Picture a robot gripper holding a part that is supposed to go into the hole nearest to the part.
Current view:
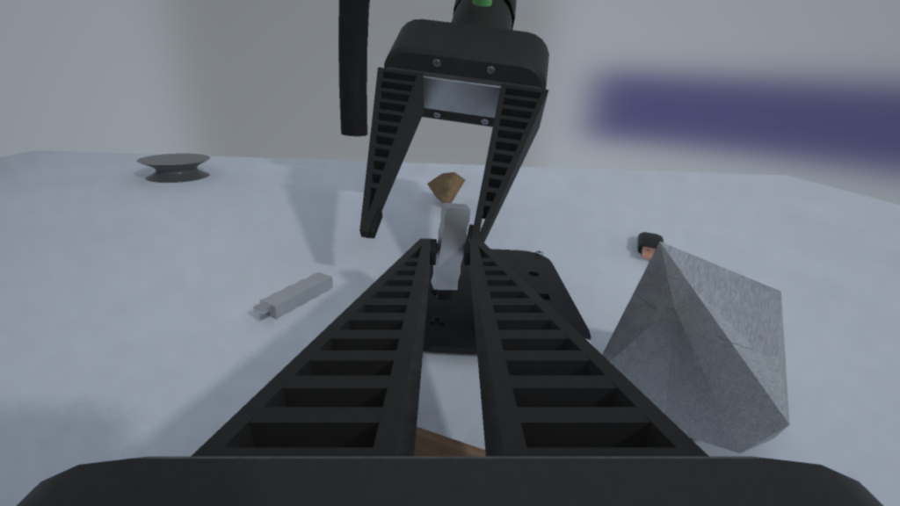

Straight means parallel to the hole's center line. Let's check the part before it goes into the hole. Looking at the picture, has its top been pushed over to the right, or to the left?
Right

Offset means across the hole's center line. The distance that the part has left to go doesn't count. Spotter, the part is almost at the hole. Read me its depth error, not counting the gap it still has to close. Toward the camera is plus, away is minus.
-1 mm

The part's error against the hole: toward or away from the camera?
Away

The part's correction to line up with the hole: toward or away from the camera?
Toward

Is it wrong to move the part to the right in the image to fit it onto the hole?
Yes

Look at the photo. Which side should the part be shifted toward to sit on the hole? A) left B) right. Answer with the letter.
A
